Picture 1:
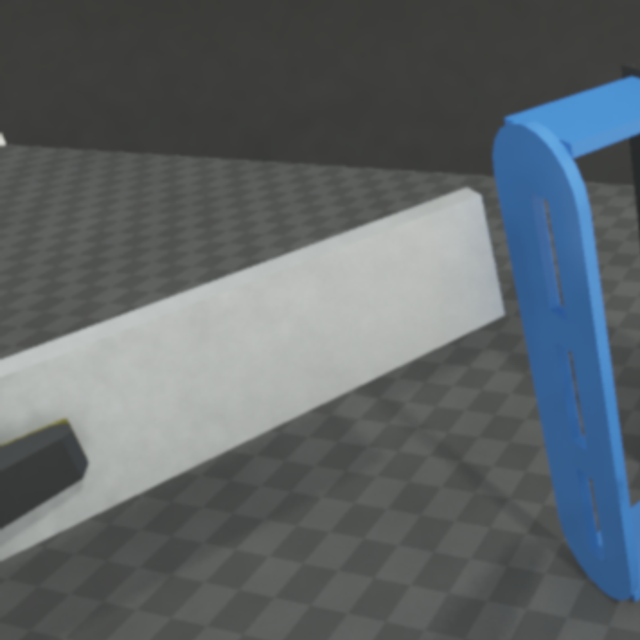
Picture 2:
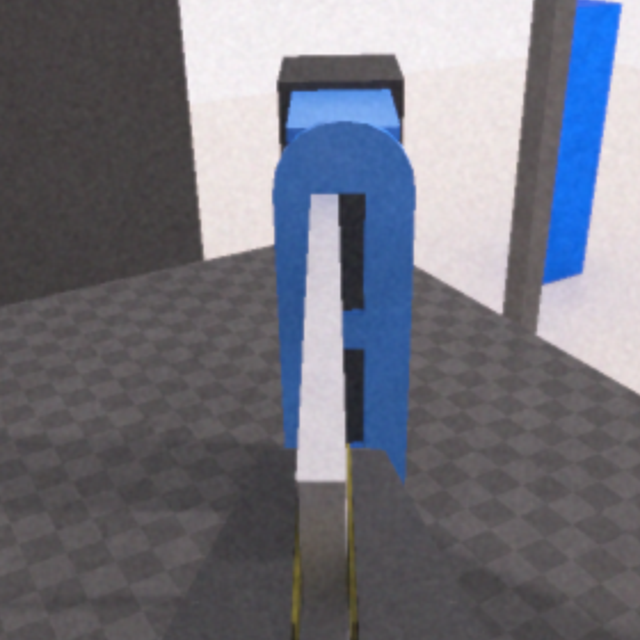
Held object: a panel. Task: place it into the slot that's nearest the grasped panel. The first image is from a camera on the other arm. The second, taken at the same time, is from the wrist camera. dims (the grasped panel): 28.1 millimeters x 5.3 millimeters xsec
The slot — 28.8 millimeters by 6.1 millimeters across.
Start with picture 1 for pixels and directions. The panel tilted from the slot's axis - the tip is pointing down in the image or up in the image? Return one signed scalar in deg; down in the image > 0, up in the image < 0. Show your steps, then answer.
Tip at (487, 252)
50 mm back along its center line: (229, 363)
If it were straight, that would be at (229, 363)
The difference has a component of 0.5 px up in the image
At about 5.9 px/mm, that's 0.5 / 5.9 = 0.1 mm
Its back end leans asin(0.1 / 50) = 0° that way
Answer: 0
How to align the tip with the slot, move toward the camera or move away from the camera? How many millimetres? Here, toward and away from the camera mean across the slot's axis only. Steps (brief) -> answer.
Picture 1: tip at (487, 252), slot at (548, 257)
Picture 2: tip at (325, 259), slot at (351, 256)
Let g be the gap along the axis, d the offset away from picture 1's camera, and s the offset downward in picture 1
s ≈ -6.2 mm
In picture 1 it looks 10.9 mm out along the axis: 0.9 g + 0.45 d + 0.01 s = 10.9
In picture 2 it looks -5.4 mm across the axis (right is positive): -0.89 d + 0.46 s = -5.4
Solving: g = 10.7 mm, d = 2.9 mm
Answer: Toward, 2.9 mm
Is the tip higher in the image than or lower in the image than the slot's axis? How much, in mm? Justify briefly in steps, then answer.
Tip at (487, 252), slot at (548, 257)
Gap along the axis ≈ 10.8 mm
Pushed straight in, it lands at (531, 233)
Its miss has a component of 29.4 px up in the image
Scale that way ≈ 4.71 px/mm
Offset = 29.4 / 4.71 = 6.2 mm
Answer: Higher, 6.2 mm
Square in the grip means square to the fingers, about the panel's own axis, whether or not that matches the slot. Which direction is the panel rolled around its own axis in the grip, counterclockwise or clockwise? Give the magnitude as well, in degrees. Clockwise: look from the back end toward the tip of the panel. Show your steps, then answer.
Across its tip, its midline runs from (474, 190) to (498, 310)
Square in the fingers, that would run from (475, 191) to (497, 309)
So it's rolled about 1° counterclockwise
Answer: Counterclockwise, 1 degree
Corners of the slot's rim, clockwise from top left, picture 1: (530, 192), (547, 200), (566, 320), (550, 310)
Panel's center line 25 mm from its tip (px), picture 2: (325, 312)
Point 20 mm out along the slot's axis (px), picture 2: (354, 295)
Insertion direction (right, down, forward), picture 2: [0.00, -0.51, 0.86]
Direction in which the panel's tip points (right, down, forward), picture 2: [0.00, -0.51, 0.86]
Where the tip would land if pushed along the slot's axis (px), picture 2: (325, 240)
